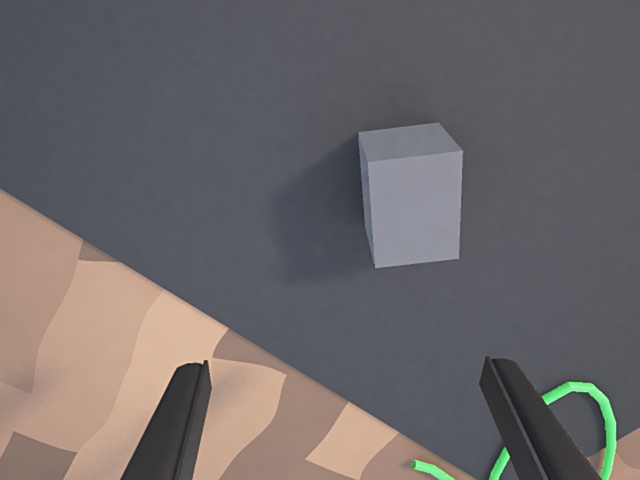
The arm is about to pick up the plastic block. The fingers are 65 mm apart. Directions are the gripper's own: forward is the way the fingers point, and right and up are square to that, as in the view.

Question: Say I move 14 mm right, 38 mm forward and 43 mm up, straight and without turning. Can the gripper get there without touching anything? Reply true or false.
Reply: true

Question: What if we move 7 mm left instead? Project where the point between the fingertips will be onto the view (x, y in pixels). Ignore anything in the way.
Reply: (317, 372)

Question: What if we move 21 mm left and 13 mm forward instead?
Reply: (262, 335)

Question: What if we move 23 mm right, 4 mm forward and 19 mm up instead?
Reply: (448, 298)

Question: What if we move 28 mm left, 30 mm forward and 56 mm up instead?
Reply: (226, 104)

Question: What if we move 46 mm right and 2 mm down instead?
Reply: (536, 376)

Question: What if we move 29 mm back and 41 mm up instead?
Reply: (374, 309)

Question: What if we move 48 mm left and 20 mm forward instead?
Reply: (165, 320)

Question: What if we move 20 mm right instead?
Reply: (428, 370)
